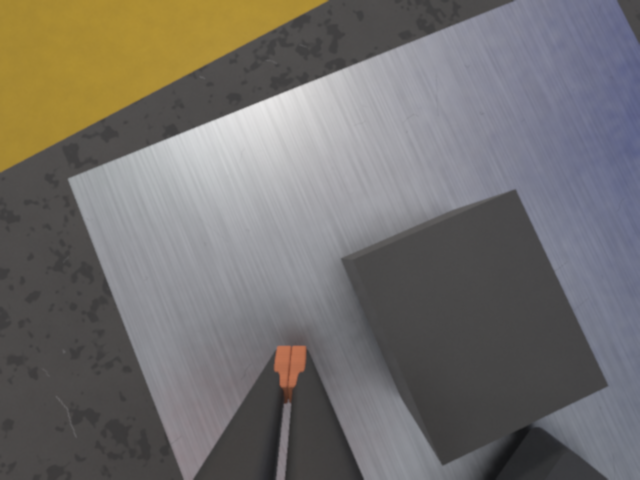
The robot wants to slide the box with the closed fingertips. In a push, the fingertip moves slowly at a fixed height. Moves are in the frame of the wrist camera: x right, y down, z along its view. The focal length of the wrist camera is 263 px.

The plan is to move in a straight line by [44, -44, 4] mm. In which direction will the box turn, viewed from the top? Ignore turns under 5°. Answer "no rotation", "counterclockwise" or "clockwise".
clockwise

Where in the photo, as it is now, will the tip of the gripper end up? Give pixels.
[386, 257]

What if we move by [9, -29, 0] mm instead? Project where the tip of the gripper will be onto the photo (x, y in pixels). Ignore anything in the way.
[311, 291]

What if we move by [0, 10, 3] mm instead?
[293, 371]

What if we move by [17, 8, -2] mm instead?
[328, 372]

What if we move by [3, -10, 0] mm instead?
[299, 331]
